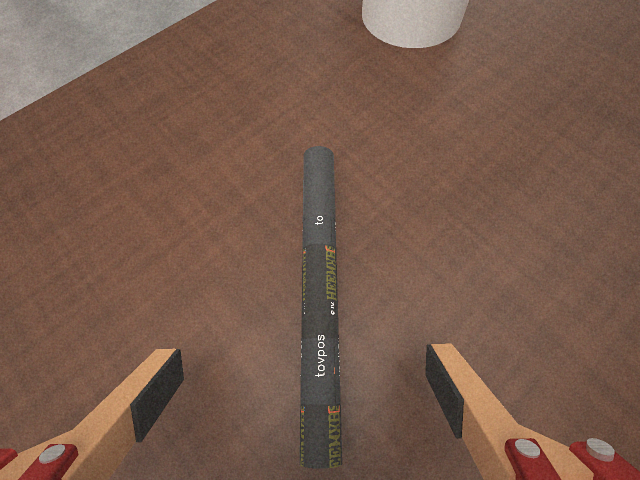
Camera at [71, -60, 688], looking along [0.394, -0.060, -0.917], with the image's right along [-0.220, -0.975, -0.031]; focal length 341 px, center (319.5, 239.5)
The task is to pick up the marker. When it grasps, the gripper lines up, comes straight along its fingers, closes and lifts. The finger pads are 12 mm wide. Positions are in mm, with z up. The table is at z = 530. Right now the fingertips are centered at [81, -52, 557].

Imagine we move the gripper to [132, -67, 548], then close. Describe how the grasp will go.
It slips out of the fingers as they lift.

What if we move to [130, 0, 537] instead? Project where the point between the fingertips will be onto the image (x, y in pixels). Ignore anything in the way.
[176, 283]

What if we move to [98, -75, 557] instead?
[352, 303]
